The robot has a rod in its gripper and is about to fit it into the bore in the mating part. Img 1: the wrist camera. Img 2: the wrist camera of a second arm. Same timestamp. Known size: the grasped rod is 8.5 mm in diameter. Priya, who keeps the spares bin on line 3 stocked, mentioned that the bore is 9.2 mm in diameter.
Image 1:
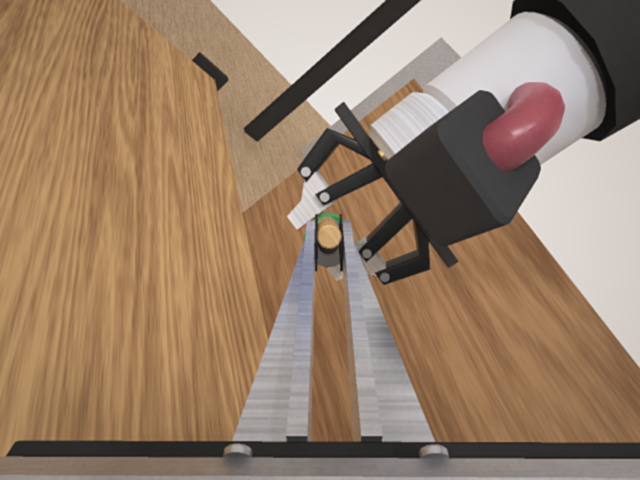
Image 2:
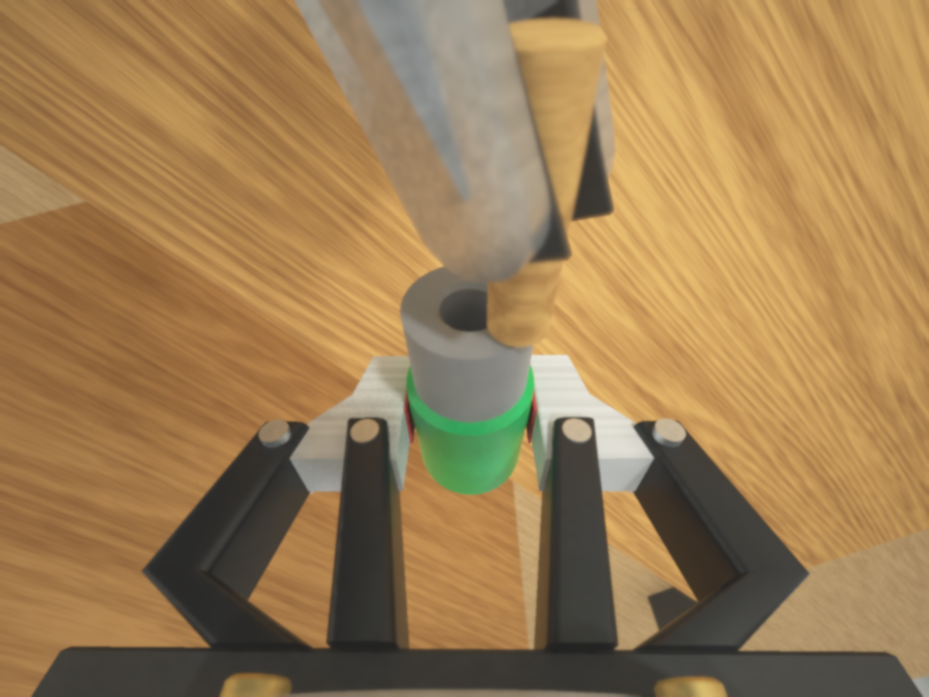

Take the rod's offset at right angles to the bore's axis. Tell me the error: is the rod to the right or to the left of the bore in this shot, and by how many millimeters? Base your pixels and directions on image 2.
To the right, 7.0 millimeters

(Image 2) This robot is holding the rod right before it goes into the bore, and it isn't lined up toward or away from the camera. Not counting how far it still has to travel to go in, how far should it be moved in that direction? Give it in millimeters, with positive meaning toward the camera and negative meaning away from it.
-4.0 mm

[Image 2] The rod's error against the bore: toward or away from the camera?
Toward

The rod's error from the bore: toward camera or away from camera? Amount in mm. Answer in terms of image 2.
Toward camera, 4.0 mm.
